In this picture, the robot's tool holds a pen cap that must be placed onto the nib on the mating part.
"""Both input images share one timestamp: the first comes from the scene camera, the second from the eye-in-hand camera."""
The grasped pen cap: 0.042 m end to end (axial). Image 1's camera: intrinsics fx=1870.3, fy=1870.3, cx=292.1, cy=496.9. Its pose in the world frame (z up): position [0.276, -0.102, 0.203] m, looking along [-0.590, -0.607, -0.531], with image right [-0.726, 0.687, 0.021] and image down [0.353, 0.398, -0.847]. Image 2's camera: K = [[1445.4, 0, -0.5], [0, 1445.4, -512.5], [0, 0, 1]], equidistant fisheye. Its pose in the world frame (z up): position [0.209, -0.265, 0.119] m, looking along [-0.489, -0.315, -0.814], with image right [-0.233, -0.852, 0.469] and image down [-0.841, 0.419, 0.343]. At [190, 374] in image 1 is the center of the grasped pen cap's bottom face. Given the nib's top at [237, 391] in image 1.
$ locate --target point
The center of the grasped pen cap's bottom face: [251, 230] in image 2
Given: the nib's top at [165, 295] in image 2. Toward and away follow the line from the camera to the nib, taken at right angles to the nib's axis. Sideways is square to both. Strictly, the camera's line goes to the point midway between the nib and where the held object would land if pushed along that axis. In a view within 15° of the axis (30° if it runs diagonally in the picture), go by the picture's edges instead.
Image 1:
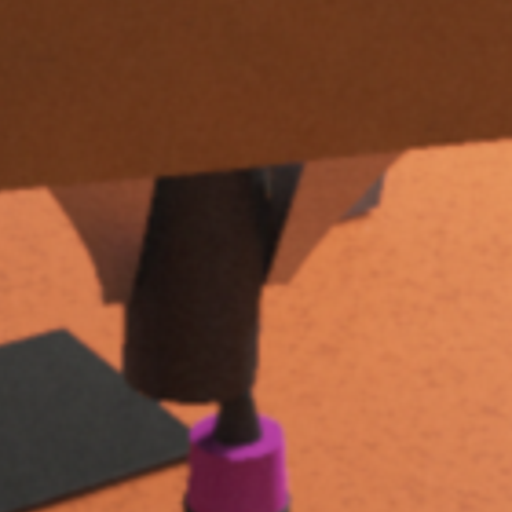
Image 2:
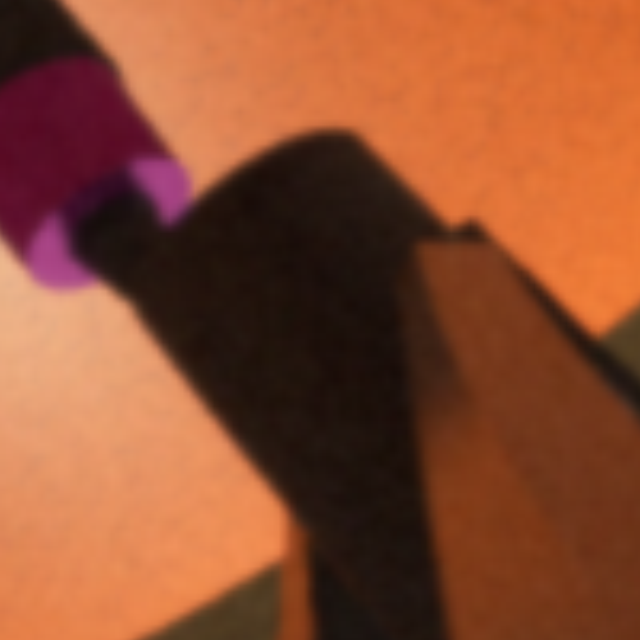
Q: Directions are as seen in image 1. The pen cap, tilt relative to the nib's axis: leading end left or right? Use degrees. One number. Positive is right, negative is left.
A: -2

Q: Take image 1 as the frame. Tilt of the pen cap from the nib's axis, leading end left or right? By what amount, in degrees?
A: 2° left

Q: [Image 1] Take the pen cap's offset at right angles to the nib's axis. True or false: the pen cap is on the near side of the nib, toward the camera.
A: False

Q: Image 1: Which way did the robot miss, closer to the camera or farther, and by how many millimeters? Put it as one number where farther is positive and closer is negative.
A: +3.2 mm
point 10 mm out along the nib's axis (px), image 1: [237, 330]
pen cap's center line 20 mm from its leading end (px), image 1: [193, 248]
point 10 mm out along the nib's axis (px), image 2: [246, 394]
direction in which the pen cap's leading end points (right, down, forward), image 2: [-0.48, -0.38, 0.79]
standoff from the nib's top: 1.0 mm
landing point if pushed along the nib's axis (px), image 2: [242, 220]
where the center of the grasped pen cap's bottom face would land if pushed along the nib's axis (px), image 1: [190, 380]
